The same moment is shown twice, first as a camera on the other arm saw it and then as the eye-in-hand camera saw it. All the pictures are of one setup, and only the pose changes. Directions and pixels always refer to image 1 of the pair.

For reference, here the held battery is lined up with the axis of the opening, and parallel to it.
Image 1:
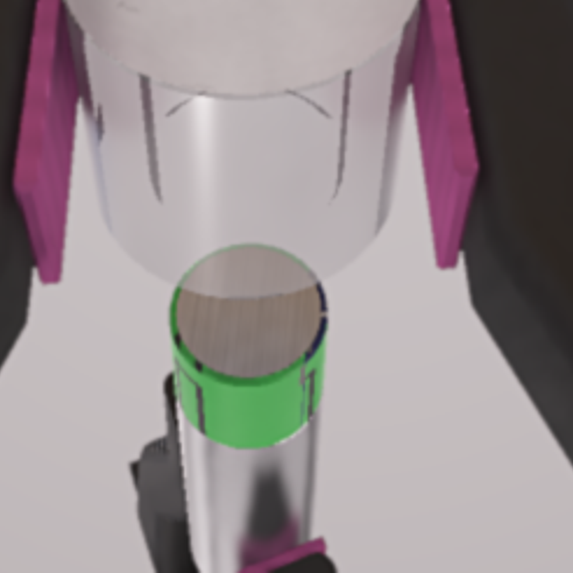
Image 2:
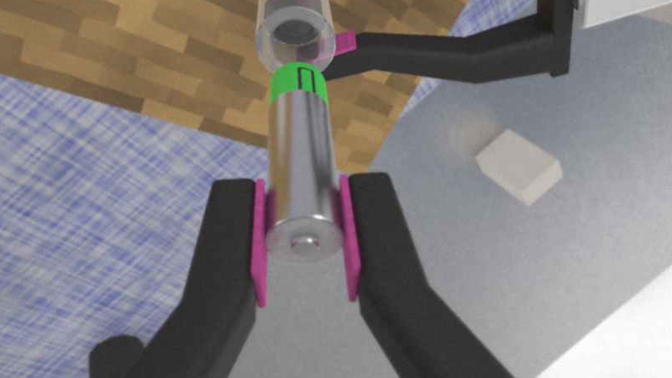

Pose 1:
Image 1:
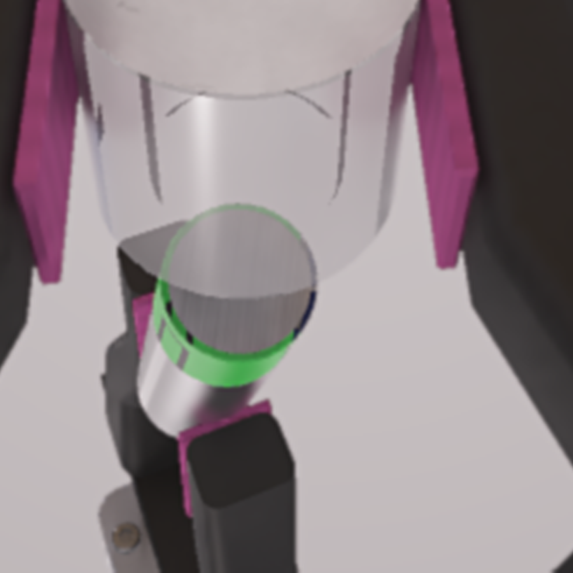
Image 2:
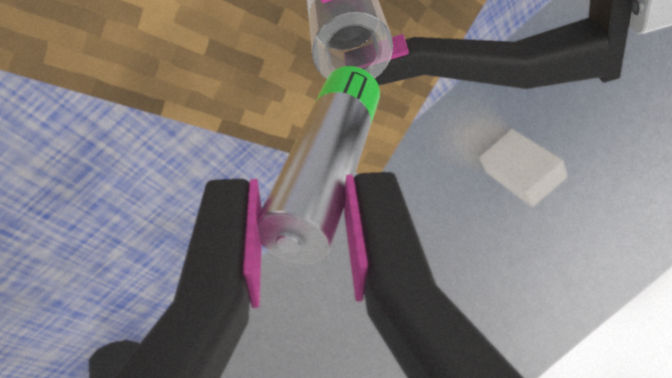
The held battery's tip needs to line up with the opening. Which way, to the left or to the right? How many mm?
0.7 mm right
